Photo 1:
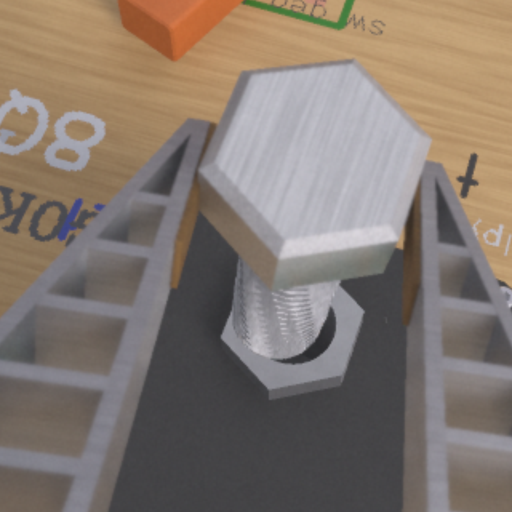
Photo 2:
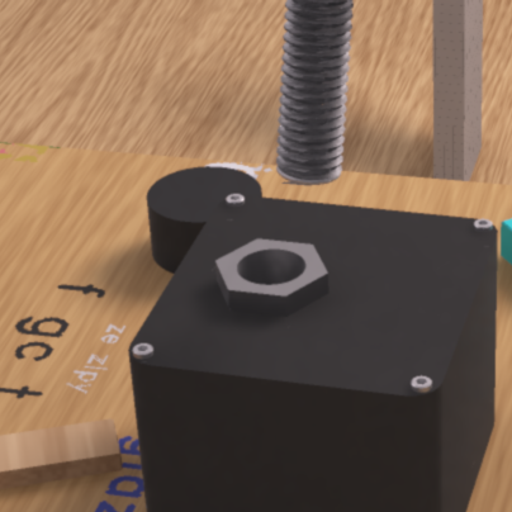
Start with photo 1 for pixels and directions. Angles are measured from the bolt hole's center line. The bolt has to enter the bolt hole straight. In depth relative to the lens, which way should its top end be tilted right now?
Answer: Away from the lens

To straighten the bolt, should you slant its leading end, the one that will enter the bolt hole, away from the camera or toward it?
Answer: toward

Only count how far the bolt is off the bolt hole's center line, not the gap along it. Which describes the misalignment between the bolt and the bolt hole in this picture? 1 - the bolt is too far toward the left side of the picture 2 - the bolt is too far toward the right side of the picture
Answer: 1

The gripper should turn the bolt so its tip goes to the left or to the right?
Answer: So the tip goes to the right.

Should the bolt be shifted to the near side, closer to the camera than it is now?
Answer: No

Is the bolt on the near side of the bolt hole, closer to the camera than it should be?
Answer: Yes
